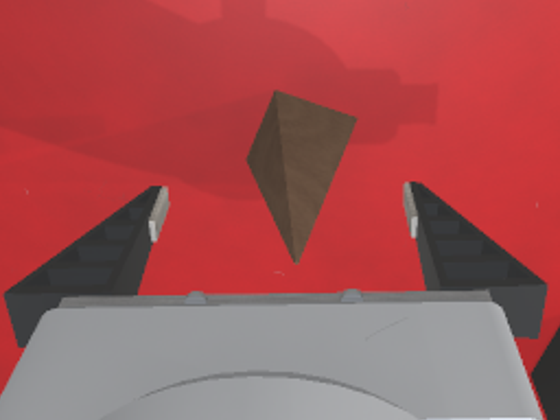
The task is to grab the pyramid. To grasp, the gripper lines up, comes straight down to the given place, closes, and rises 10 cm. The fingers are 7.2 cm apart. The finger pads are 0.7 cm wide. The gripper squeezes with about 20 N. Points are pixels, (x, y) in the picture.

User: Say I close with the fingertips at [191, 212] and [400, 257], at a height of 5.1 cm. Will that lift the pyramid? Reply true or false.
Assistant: true
